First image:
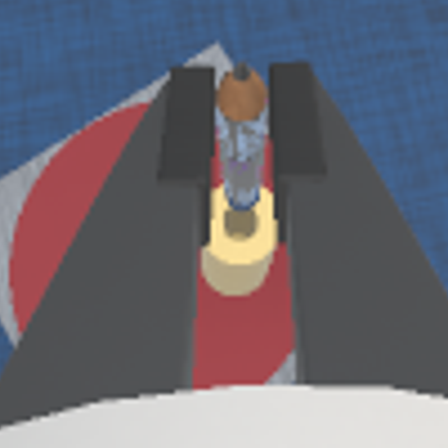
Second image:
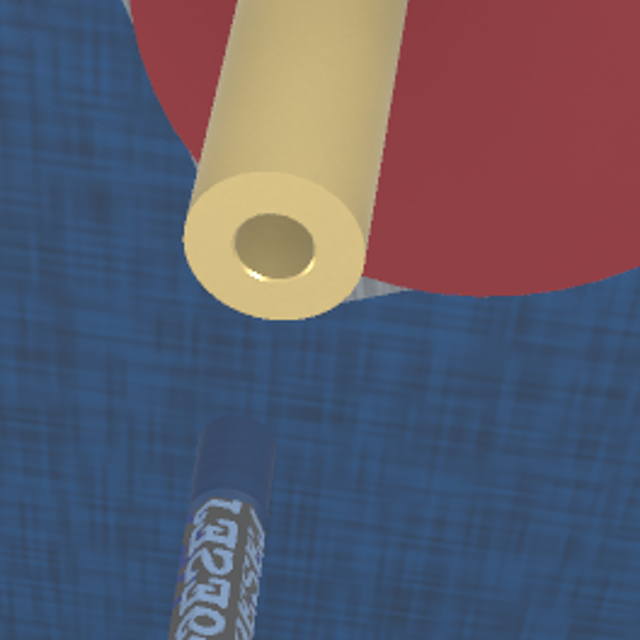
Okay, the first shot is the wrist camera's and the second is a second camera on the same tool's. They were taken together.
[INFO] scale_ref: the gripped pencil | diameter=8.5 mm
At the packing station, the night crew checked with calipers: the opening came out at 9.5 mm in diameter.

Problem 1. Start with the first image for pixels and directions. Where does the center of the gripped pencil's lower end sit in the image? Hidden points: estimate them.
(242, 193)
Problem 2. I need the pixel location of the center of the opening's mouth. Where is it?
(240, 221)
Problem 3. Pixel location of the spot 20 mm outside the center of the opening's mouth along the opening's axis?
(242, 206)
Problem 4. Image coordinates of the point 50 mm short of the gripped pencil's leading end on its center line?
(242, 163)
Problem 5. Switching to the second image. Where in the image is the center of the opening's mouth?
(274, 248)
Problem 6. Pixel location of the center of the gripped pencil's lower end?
(238, 439)
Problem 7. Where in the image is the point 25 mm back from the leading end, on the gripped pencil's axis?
(215, 600)
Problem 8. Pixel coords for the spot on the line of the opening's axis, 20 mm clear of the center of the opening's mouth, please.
(250, 368)
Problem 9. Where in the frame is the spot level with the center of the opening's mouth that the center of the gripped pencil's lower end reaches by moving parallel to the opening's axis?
(275, 254)
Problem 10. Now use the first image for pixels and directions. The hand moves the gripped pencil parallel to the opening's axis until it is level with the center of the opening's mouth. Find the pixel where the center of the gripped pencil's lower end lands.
(239, 218)
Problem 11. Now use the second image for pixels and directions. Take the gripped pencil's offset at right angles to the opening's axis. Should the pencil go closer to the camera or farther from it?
Closer
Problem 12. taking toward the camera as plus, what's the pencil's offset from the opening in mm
-0.8 mm
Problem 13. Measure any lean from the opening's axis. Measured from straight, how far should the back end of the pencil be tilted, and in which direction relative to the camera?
5°, away from the camera
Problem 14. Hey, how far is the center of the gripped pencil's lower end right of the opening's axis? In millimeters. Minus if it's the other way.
0.2
